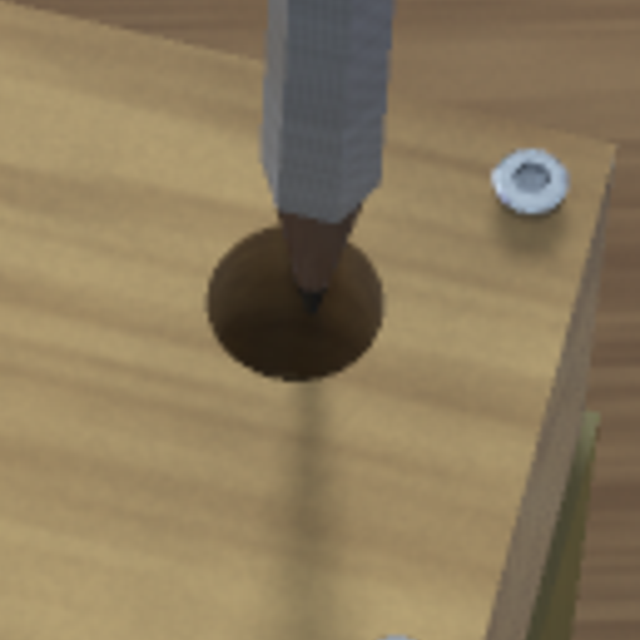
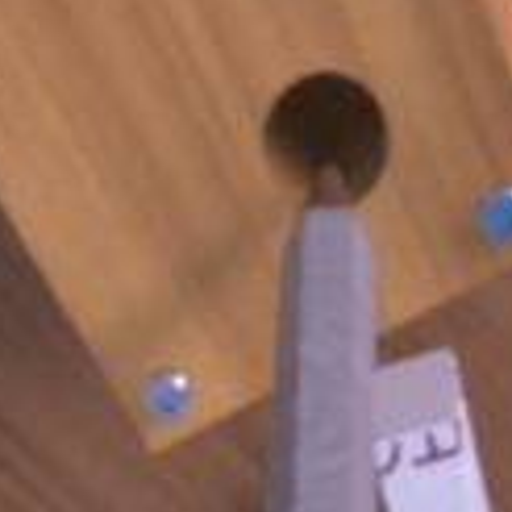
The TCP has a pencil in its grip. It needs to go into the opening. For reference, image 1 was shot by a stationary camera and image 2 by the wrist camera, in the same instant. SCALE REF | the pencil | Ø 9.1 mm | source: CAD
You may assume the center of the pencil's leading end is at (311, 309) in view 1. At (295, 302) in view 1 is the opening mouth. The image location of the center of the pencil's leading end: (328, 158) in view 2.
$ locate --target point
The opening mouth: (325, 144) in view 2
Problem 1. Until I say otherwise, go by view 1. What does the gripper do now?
It's lined up and straight, so slide it straight in.
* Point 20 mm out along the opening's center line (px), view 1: (303, 175)
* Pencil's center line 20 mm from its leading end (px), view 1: (319, 181)
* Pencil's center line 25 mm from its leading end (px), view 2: (326, 267)
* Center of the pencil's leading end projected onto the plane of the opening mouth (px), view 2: (328, 158)
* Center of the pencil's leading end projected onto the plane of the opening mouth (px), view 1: (311, 310)
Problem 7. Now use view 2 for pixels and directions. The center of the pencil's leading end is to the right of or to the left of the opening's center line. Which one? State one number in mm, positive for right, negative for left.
0.3
